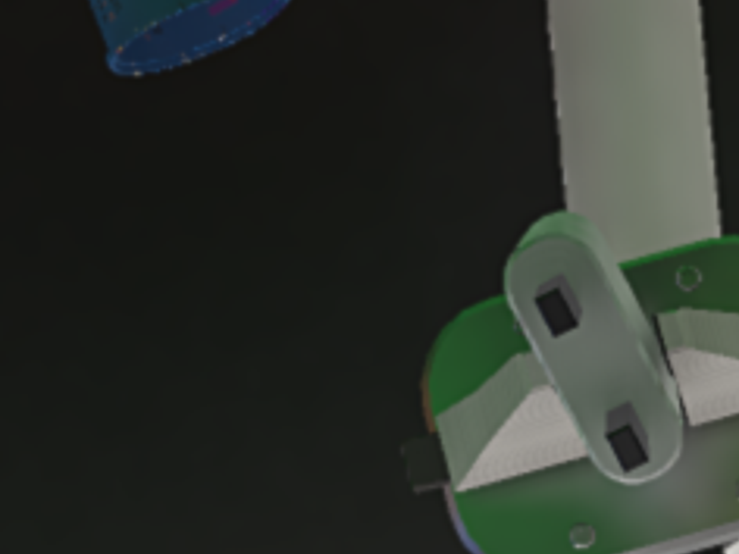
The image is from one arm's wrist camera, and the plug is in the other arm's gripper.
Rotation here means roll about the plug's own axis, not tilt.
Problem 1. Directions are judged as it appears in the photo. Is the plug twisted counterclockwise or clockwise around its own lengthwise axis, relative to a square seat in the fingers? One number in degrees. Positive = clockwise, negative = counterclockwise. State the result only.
-11
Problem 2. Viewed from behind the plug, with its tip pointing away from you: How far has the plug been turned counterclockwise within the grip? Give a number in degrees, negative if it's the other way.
-11
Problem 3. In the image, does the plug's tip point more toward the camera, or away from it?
toward
